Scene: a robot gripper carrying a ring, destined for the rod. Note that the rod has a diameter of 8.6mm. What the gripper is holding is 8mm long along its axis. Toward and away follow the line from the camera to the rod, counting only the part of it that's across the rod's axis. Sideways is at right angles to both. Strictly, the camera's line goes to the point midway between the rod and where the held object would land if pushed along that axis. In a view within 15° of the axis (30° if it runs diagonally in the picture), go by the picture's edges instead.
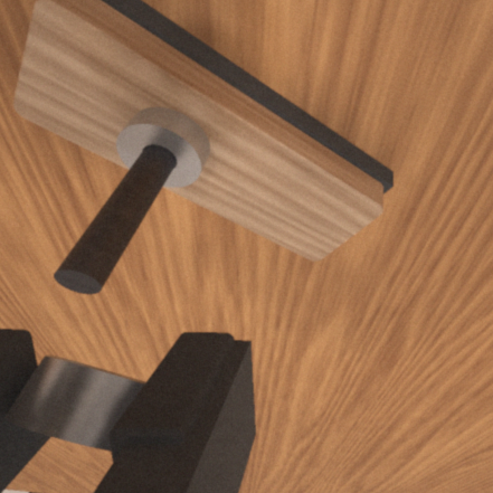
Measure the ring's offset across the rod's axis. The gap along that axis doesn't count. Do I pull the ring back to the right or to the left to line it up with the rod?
left
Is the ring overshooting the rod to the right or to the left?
right
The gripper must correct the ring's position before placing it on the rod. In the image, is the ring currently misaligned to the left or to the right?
To the right
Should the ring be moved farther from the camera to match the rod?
Yes
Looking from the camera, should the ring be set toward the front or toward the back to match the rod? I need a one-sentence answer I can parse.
It should be set toward the back.
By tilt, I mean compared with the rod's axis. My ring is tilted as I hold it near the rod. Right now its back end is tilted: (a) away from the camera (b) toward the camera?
a
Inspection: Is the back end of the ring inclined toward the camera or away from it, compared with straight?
The back end is inclined 16° away from the camera.
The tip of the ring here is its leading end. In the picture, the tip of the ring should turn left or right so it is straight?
left
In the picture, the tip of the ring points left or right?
right
